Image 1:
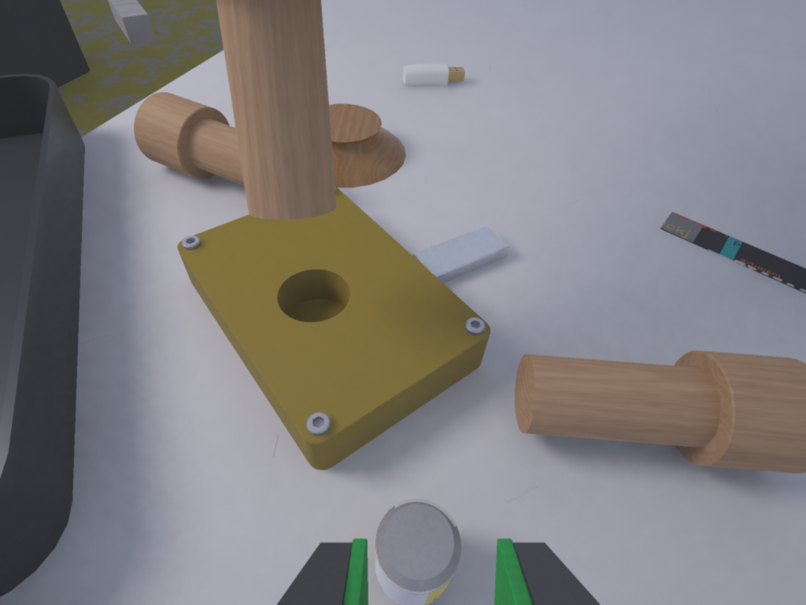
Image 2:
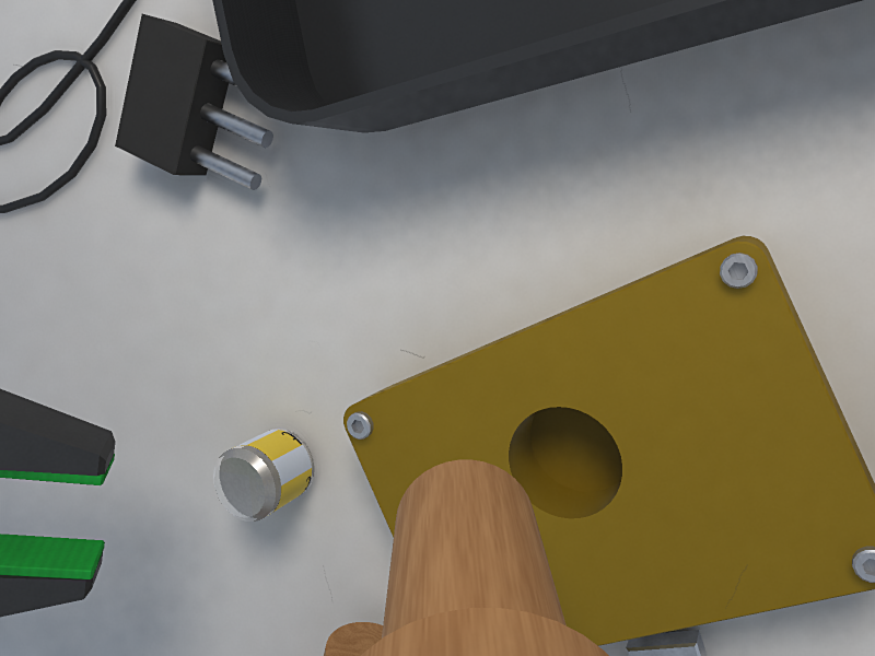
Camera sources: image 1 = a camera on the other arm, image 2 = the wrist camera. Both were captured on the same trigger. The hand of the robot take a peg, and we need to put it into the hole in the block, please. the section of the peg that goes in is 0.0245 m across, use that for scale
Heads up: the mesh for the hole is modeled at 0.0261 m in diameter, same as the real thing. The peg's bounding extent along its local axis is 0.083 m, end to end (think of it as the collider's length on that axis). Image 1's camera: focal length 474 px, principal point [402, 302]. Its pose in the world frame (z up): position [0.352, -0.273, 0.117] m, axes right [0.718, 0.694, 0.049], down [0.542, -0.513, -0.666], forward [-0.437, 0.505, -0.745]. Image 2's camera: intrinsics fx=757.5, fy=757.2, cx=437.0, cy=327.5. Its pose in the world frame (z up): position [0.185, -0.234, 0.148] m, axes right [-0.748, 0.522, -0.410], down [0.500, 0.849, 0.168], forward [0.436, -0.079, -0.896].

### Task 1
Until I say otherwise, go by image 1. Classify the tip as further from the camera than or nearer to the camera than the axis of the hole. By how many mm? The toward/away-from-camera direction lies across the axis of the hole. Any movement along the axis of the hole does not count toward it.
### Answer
6 mm nearer
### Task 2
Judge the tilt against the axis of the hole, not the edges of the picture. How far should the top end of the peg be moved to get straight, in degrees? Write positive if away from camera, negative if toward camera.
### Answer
-24°
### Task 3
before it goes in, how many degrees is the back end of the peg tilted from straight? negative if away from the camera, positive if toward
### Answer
-24°
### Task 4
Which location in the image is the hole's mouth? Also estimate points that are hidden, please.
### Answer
[314, 294]
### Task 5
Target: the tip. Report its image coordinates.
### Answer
[293, 208]
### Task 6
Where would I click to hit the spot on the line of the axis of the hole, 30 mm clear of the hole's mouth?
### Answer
[305, 229]
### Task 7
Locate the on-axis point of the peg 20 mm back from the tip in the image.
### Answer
[284, 134]
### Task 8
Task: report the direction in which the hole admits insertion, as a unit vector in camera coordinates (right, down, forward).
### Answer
[-0.05, 0.67, 0.74]
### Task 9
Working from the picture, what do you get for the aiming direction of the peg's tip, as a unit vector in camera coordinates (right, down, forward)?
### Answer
[0.02, 0.91, 0.41]
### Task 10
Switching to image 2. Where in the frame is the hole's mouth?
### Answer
[563, 463]
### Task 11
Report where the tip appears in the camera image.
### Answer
[465, 525]
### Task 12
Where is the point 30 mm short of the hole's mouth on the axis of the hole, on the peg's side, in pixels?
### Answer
[522, 515]
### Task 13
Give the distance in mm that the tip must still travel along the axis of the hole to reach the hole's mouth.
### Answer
43 mm
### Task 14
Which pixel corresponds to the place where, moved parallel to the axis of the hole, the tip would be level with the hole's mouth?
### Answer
[536, 449]
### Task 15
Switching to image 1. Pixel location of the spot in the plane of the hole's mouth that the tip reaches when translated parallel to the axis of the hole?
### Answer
[308, 308]
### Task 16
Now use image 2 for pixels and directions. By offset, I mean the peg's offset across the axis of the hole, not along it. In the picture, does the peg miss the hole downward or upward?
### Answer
It misses upward in the picture.
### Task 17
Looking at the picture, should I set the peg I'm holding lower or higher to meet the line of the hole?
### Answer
lower
